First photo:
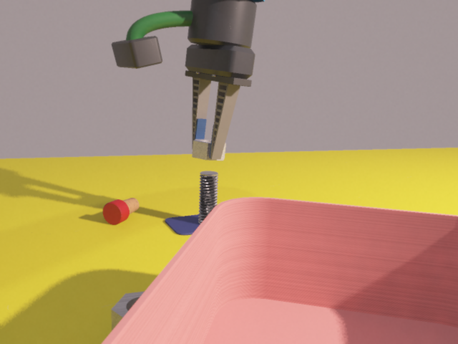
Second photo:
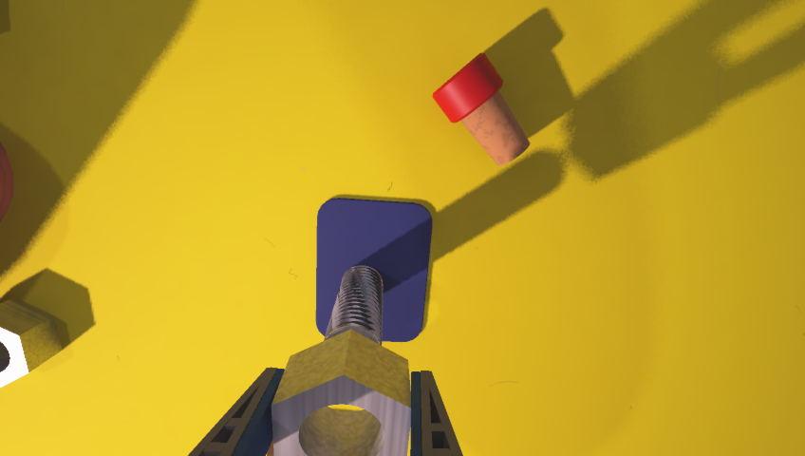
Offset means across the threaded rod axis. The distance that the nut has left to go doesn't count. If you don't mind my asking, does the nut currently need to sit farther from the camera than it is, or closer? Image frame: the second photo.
farther
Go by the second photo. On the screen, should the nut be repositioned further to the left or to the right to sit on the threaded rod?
It should be repositioned further to the left.
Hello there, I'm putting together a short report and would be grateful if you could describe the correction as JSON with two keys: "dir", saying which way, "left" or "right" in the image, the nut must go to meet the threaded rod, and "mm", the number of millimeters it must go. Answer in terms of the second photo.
{"dir": "left", "mm": 0.6}
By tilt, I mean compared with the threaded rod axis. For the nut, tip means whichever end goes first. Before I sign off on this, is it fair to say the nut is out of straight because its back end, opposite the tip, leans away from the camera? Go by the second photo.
Yes
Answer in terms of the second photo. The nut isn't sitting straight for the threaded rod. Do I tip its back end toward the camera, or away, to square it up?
Toward
